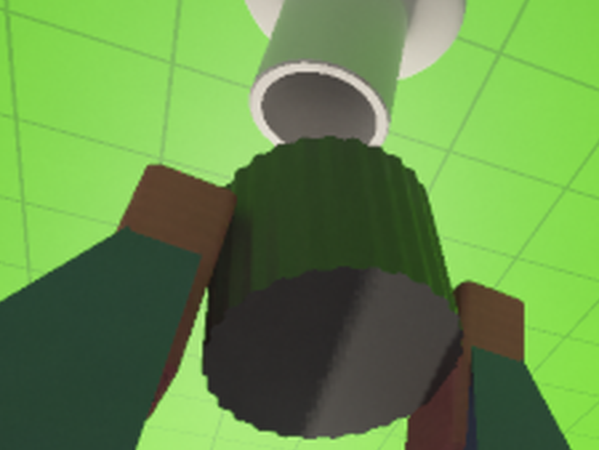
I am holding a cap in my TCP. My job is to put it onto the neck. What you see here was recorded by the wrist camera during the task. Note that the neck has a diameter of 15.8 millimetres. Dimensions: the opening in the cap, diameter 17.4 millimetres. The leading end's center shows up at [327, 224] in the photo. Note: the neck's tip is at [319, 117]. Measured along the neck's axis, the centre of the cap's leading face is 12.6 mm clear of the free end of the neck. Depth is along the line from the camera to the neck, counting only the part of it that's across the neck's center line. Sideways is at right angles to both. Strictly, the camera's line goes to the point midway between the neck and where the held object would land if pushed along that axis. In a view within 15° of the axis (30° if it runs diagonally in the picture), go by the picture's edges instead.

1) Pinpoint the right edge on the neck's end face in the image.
[387, 135]
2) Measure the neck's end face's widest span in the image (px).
144
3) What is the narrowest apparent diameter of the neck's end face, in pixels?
100
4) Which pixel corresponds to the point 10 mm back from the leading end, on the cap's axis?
[332, 288]
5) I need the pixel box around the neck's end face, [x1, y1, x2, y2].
[248, 60, 389, 165]
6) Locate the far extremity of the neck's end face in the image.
[309, 162]
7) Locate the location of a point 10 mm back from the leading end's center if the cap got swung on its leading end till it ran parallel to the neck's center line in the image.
[309, 301]
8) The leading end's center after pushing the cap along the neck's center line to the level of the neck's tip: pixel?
[346, 143]
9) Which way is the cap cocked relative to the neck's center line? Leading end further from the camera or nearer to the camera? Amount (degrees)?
14 degrees further
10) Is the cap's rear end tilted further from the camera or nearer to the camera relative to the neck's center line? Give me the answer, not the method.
nearer
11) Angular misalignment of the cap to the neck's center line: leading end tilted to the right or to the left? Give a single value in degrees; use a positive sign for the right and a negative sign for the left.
-10
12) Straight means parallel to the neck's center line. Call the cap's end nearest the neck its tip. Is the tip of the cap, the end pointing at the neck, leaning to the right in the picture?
No
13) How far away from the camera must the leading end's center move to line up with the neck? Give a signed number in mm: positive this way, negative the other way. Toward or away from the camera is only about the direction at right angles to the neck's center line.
-3.0
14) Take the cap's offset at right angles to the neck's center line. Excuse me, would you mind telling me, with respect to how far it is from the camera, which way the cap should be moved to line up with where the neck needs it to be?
Nearer the camera
